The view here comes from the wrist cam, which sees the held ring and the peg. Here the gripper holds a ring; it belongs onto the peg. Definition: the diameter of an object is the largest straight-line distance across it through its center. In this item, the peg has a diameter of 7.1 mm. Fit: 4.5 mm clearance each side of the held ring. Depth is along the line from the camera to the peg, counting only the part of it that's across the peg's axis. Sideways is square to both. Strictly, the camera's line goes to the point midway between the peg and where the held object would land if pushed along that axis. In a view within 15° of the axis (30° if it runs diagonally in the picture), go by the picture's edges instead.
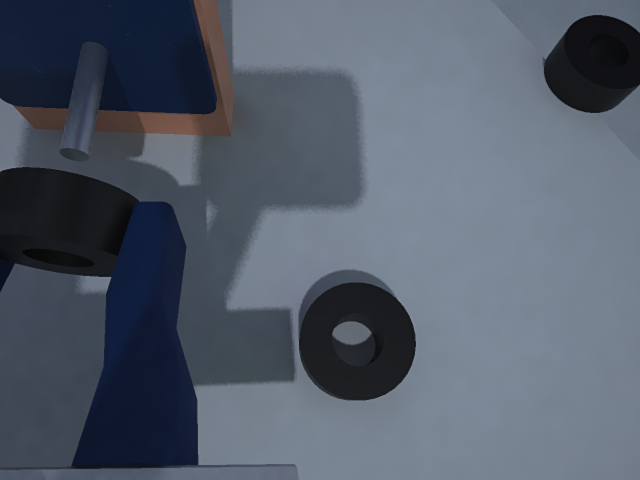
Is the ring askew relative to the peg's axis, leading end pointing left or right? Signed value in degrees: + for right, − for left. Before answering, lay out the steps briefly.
Leading end at [74, 198]
10 mm back along its center line: [65, 234]
If it were straight, that would be at [67, 235]
The difference has a component of 2.0 px left
At about 4.45 px/mm, that's 2.0 / 4.45 = 0.4 mm
Its rear end leans asin(0.4 / 10) = 2° that way, so its leading end points right
Answer: 2
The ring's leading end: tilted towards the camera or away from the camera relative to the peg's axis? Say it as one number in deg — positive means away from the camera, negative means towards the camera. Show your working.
If it were straight, the ring would be seen about 69° from end-on
It's seen about 71° from end-on
Its rear end leans 71 - 69 = 2° away from the camera, so its leading end points towards the camera
Answer: -2
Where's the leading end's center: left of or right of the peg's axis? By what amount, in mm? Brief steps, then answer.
Leading end at [74, 198], peg at [74, 154]
Gap along the axis ≈ 10.8 mm
Pushed straight on, it lands at [81, 161]
Its miss has a component of 8.0 px right
Scale that way ≈ 4.28 px/mm
Offset = 8.0 / 4.28 = 1.9 mm
Answer: right, 1.9 mm
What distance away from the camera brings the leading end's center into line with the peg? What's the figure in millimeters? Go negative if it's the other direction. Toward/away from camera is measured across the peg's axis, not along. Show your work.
Leading end at [74, 198], peg at [74, 154]
Gap along the axis ≈ 10.8 mm
Pushed straight on, it lands at [81, 161]
Its miss has a component of 5.2 px away from the camera
Scale that way ≈ 1.61 px/mm
Offset = 5.2 / 1.61 = 3.2 mm
Answer: -3.2
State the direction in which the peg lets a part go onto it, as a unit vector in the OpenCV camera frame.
[0.01, -0.95, 0.32]
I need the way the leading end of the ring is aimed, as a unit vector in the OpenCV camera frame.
[0.06, -0.95, 0.32]
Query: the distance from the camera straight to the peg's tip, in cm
14.1 cm
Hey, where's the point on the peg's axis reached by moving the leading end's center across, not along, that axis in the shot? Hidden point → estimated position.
[67, 192]
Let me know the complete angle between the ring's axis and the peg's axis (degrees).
3°
